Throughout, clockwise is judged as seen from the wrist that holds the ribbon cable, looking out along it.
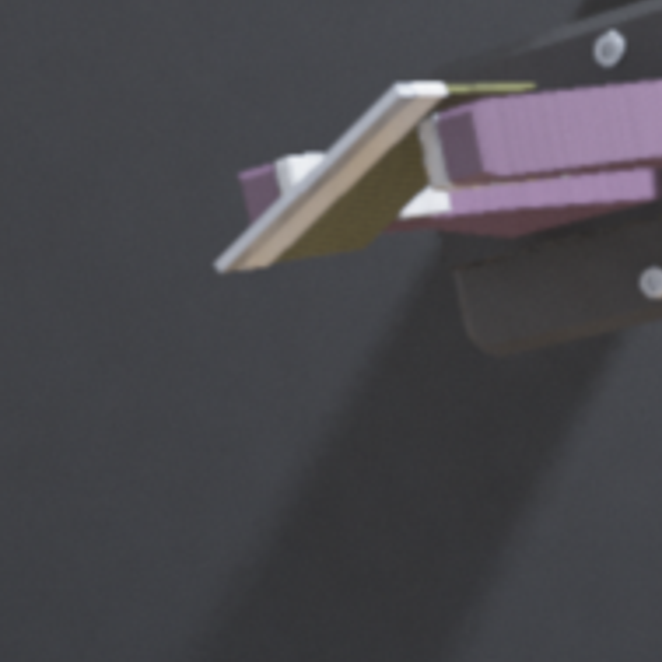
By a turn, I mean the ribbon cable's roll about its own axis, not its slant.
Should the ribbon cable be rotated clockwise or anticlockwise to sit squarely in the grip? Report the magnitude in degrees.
25.2 degrees anticlockwise
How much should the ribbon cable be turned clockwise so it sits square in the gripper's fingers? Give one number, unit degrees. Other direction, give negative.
-25.2
